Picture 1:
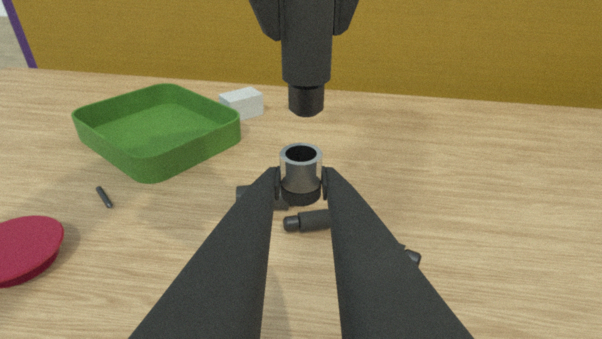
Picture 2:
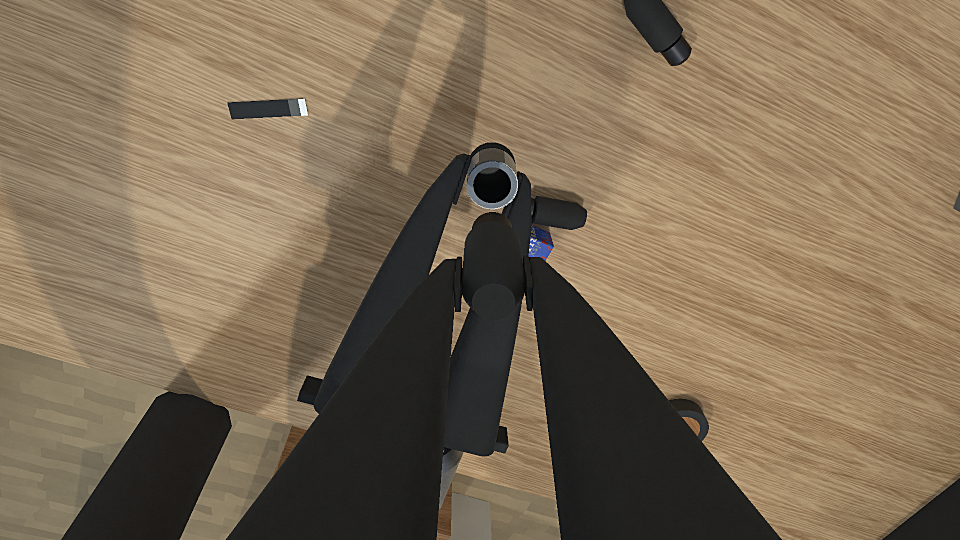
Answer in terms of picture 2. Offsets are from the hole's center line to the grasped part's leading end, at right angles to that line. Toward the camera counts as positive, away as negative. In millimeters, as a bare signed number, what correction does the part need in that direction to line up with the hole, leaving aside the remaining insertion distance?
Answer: 7
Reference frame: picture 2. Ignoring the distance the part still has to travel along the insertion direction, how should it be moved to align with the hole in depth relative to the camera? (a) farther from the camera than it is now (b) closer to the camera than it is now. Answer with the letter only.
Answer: b
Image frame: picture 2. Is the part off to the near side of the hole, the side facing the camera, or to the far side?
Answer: far
